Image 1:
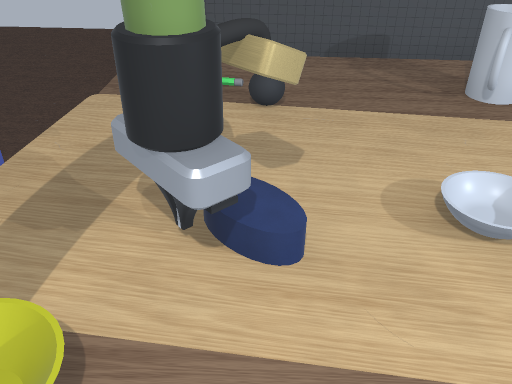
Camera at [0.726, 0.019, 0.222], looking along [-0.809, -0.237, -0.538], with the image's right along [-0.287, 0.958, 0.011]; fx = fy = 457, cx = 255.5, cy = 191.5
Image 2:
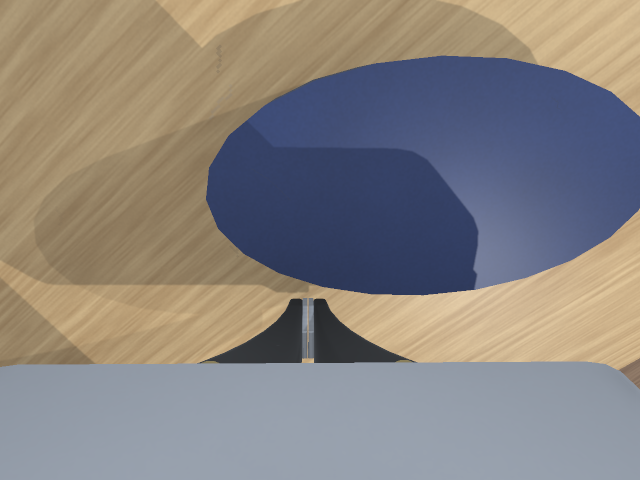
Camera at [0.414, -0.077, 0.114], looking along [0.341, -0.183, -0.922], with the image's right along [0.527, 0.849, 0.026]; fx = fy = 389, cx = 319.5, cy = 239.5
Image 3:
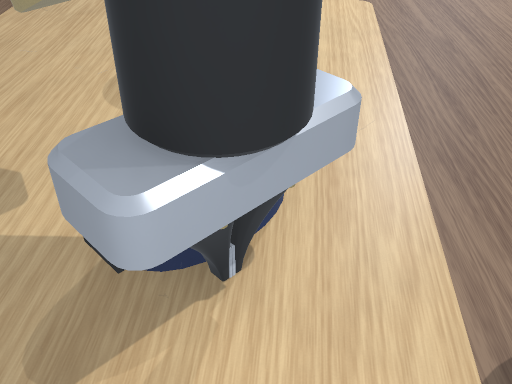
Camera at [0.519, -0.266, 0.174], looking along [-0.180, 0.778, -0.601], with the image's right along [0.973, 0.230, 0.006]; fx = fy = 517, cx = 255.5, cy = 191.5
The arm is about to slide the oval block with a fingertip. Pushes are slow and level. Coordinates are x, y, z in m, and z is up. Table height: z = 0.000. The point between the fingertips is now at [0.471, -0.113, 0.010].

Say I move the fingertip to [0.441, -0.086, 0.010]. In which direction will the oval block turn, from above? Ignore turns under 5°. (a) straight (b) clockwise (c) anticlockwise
b

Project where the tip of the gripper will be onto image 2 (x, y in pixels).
[333, 185]

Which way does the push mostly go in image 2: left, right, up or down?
up

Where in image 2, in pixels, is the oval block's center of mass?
[415, 174]

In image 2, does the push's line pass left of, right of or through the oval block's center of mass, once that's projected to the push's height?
Left of it

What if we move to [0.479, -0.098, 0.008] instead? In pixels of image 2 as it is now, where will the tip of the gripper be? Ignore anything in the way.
[360, 304]

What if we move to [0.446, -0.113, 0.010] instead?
[263, 250]
